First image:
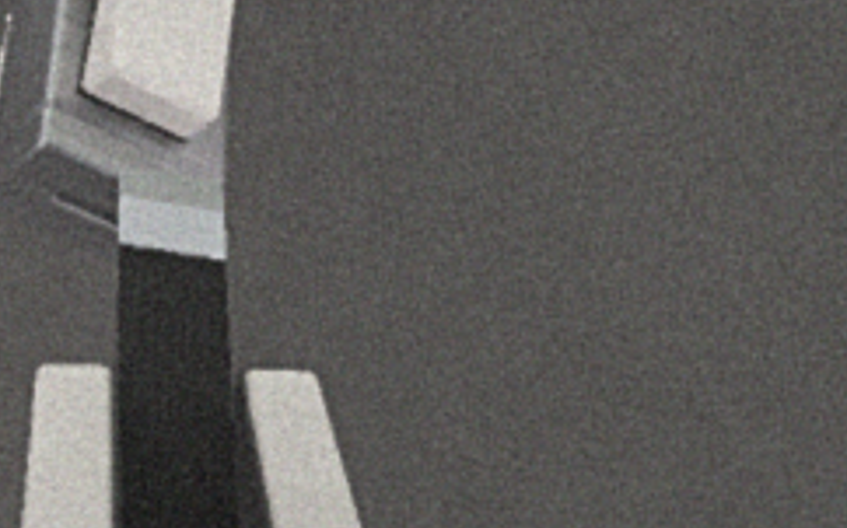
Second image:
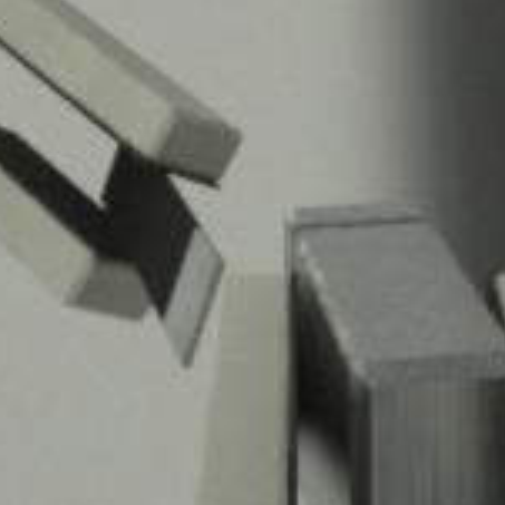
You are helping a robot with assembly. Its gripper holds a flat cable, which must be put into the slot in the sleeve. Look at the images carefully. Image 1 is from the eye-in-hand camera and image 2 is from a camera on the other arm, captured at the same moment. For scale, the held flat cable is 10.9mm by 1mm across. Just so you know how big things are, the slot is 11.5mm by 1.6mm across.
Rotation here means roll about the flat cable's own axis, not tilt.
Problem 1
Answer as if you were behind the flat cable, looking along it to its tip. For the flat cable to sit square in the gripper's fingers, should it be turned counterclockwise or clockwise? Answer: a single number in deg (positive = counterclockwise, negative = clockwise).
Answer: 11
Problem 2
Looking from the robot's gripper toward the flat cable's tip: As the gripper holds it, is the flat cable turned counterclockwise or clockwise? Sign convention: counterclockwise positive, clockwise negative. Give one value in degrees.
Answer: -11
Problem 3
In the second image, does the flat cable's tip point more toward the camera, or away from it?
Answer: toward
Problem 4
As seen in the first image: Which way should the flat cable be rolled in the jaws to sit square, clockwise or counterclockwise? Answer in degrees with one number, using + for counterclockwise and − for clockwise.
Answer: 11
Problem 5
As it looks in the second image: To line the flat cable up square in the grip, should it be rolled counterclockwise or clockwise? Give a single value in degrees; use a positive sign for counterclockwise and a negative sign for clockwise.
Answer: -11
